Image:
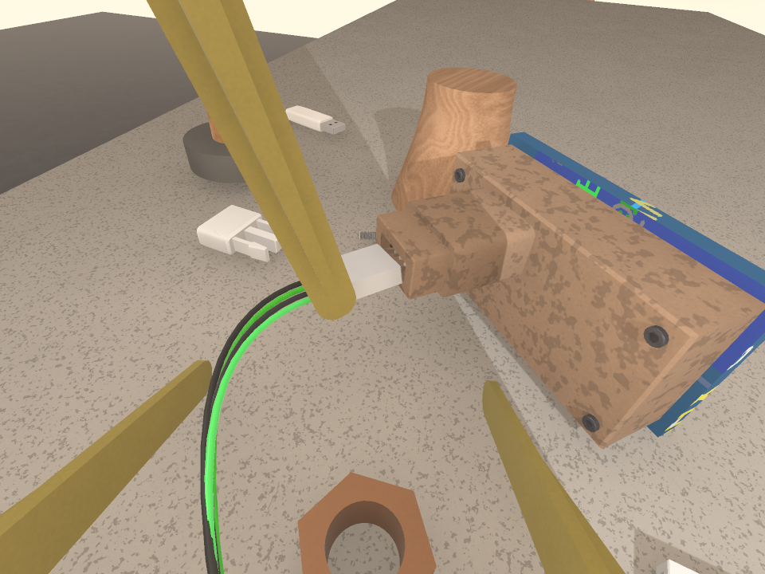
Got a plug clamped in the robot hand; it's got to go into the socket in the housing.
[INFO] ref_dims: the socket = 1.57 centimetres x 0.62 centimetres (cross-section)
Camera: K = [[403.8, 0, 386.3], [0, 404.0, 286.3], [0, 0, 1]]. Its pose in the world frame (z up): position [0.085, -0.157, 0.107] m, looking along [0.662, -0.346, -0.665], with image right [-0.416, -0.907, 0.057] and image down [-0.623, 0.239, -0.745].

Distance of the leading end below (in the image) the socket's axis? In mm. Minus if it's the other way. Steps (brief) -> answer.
Leading end at (390, 262), socket at (392, 256)
Gap along the axis ≈ 0.4 mm
Pushed straight in, it lands at (391, 262)
Its miss has a component of 5.5 px down in the image
Scale that way ≈ 3.6 px/mm
Offset = 5.5 / 3.6 = 1.5 mm
So: 1.5
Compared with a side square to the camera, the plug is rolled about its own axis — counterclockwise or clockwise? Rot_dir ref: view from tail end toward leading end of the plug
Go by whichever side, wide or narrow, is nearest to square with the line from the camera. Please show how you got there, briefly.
Across its leading end, its midline runs from (389, 253) to (391, 270)
Square to the camera, that would run from (387, 253) to (393, 271)
So it's rolled about 32° clockwise
So: clockwise
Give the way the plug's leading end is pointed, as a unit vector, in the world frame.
[0.02, -1.00, 0.10]
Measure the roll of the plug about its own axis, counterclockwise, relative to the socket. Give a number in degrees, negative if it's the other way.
11
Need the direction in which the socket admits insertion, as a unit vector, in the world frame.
[0.00, -1.00, 0.00]
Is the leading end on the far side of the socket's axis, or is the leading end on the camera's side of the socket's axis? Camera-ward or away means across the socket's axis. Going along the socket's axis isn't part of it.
far side
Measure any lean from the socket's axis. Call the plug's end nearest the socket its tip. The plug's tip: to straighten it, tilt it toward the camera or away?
Away, by 3°.
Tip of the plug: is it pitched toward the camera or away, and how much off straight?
Toward, 3°
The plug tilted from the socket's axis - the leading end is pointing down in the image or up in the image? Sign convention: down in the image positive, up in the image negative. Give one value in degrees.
-5
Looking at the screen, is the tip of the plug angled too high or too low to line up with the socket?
Too high
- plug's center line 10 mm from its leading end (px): (357, 273)
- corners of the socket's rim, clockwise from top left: (381, 231), (405, 264), (403, 282), (380, 249)
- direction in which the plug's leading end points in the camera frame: [0.90, -0.32, 0.29]
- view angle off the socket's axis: 68°
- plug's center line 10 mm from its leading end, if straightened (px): (356, 270)
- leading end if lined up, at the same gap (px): (390, 256)
